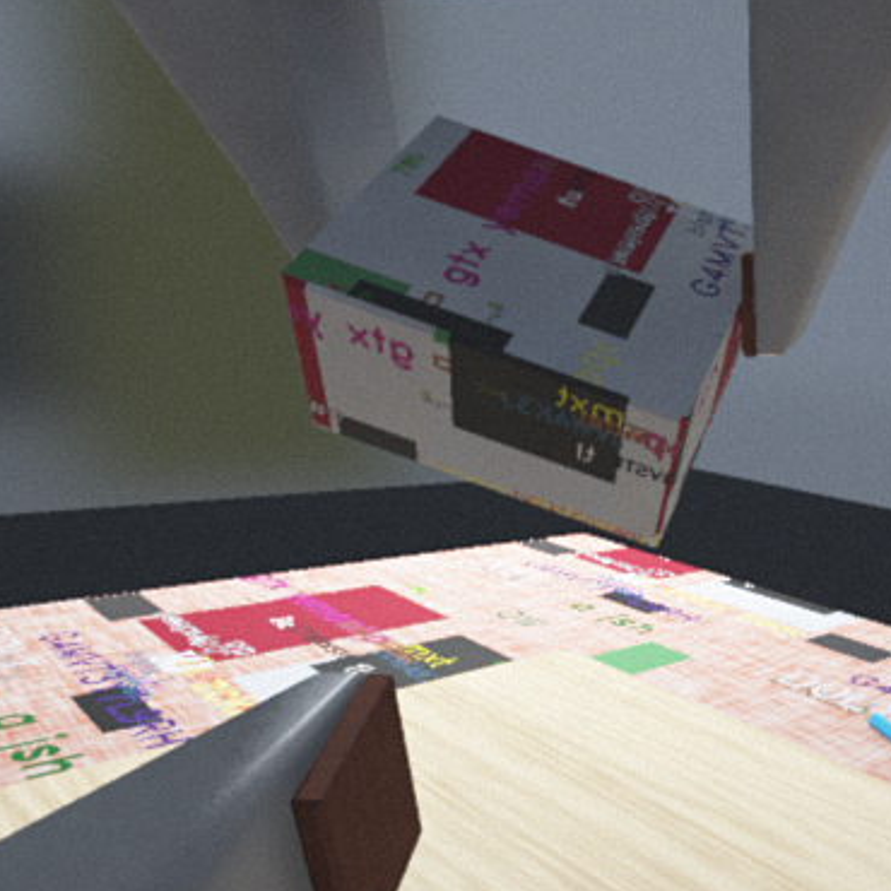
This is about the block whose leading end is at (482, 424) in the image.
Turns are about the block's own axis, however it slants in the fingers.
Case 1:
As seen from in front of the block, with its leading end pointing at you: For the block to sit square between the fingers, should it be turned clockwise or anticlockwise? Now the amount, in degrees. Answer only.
19.2 degrees anticlockwise
